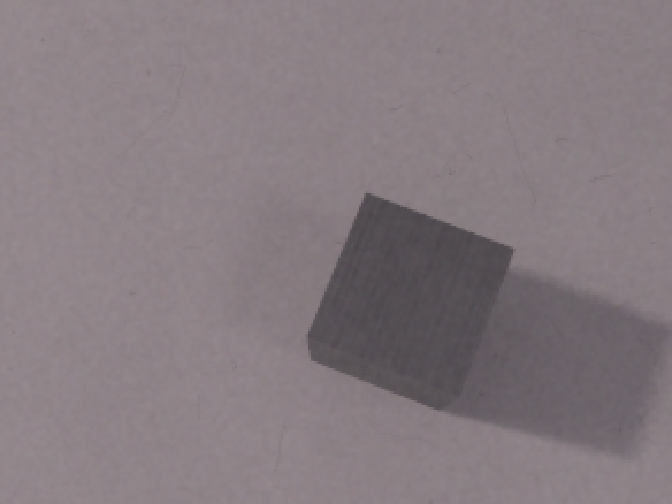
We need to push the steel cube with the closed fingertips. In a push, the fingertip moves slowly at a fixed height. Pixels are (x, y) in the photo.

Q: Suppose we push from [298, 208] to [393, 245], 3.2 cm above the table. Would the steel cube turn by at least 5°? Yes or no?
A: Yes
